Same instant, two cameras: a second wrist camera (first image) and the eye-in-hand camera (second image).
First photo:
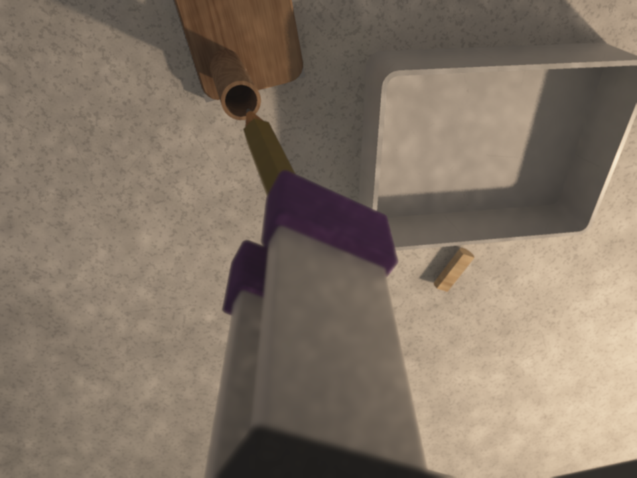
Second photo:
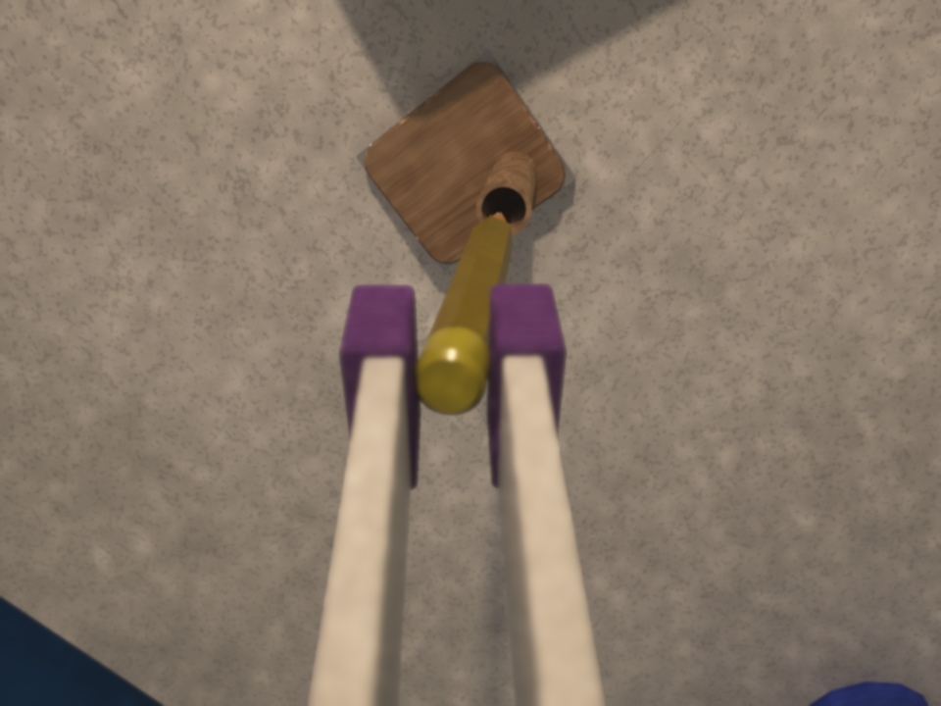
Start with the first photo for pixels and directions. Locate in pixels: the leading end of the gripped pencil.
(248, 110)
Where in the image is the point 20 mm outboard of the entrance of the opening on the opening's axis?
(248, 118)
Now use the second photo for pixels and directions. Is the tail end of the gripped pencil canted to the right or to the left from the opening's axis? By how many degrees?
right, 0.3 degrees
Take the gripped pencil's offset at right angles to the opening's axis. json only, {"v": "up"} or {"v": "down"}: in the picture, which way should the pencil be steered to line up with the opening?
{"v": "down"}
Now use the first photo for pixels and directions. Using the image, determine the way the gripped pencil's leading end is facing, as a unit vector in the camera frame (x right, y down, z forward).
[-0.26, -0.55, 0.79]
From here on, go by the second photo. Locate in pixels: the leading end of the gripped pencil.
(500, 214)
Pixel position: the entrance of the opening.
(503, 209)
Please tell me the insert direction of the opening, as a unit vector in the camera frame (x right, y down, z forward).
[0.12, -0.41, 0.90]
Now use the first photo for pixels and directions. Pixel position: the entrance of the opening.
(241, 101)
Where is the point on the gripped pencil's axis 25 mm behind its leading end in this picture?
(258, 134)
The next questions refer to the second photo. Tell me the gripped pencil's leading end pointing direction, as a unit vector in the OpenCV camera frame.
[0.11, -0.42, 0.90]
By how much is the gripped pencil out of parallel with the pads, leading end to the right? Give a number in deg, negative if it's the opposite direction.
7.8
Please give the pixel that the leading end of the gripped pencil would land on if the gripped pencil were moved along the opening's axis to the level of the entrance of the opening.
(502, 205)
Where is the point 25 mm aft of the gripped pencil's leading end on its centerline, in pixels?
(492, 239)
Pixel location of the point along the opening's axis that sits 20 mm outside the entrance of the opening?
(498, 227)
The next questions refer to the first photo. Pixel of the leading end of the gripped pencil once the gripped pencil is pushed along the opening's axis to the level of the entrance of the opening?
(244, 101)
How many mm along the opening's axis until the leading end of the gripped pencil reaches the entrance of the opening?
10.3 mm
